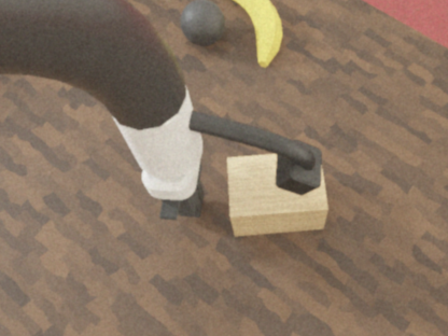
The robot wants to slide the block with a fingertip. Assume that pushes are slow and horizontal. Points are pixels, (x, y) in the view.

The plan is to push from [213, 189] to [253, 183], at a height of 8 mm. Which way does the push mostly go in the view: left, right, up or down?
right

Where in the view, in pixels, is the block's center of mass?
[276, 194]

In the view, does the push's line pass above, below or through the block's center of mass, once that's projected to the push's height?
Above it

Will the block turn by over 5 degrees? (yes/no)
yes
